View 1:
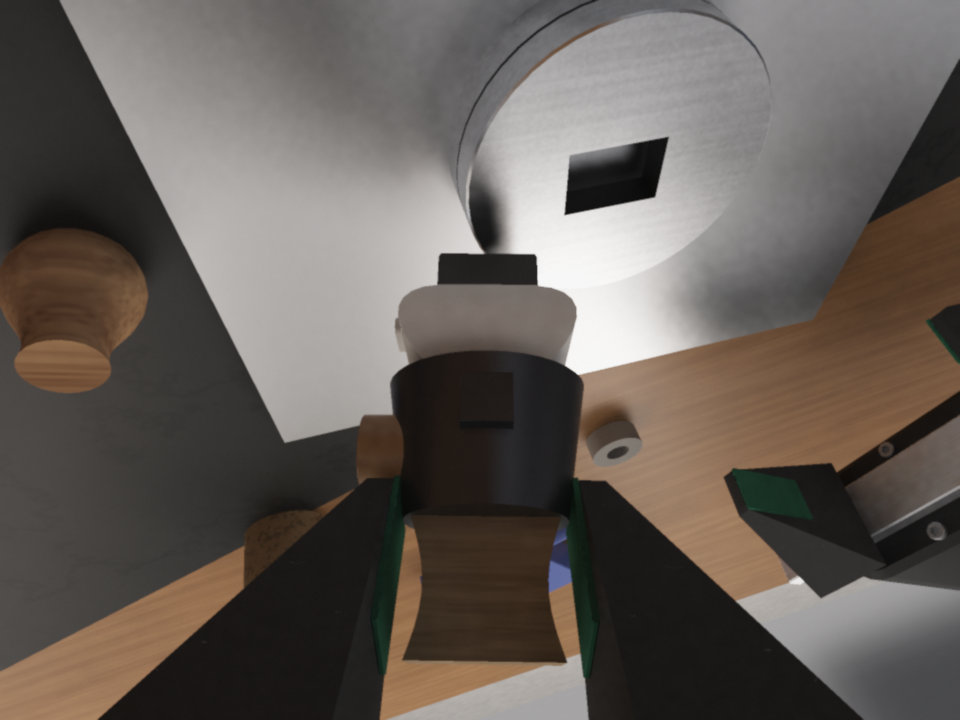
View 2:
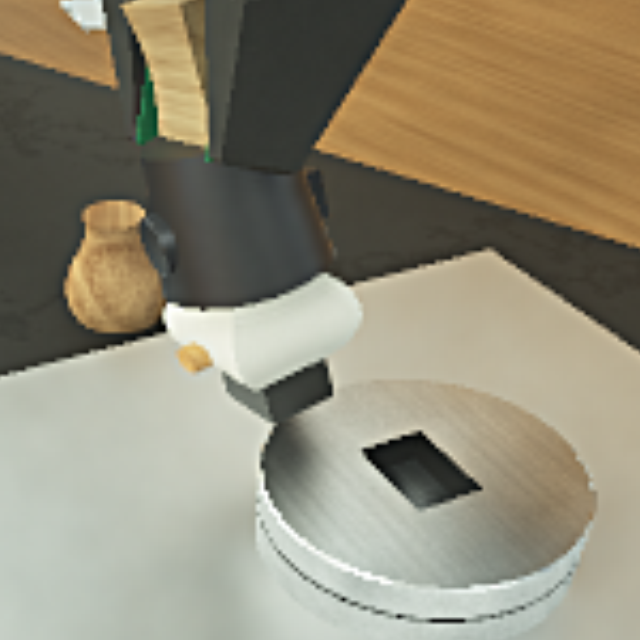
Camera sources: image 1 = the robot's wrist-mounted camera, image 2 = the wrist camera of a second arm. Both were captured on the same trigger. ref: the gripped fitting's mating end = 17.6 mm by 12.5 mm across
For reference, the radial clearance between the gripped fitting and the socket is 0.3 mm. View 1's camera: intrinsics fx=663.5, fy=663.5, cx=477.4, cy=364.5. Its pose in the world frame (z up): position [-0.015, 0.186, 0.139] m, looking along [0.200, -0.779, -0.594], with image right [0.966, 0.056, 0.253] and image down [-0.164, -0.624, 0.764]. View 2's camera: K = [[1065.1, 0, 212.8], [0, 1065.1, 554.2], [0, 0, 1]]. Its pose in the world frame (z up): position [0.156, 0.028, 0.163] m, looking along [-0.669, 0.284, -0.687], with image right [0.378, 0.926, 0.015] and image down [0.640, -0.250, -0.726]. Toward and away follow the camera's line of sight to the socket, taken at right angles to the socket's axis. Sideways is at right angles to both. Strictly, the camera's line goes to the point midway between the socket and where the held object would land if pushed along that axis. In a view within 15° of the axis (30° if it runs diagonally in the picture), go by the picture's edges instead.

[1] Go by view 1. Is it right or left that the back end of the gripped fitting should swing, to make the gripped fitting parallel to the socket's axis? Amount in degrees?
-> 18° right
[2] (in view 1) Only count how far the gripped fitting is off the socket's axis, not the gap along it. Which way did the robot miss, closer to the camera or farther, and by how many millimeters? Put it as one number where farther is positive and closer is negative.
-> +2.9 mm
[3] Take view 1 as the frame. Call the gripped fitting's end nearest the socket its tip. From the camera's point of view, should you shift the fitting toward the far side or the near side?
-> The near side
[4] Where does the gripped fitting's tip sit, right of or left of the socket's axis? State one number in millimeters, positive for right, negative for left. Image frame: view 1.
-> -28.0
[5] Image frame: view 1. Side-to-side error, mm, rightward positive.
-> -28.0 mm
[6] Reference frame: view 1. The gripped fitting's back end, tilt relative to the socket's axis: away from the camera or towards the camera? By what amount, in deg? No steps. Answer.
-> 4° away
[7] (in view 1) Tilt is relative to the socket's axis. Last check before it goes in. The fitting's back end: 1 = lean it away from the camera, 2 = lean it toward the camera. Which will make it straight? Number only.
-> 2
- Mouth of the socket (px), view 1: (614, 177)
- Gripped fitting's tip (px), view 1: (487, 272)
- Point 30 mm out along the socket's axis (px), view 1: (688, 295)
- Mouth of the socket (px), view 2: (419, 469)
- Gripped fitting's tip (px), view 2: (280, 397)
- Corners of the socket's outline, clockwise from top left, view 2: (358, 450), (420, 430), (483, 488), (419, 511)
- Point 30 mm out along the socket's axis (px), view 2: (449, 314)
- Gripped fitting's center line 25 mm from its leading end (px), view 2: (245, 265)
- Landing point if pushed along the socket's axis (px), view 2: (279, 413)
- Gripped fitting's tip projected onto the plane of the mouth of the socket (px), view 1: (483, 260)
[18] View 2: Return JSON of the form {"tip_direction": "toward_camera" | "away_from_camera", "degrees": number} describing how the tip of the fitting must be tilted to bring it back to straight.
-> {"tip_direction": "away_from_camera", "degrees": 6}
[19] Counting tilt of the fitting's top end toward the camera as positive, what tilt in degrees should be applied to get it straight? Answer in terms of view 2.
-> 6°
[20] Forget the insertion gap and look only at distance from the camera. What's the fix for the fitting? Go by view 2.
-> Move it toward the camera.
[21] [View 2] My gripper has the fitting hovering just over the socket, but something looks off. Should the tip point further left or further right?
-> Further left.
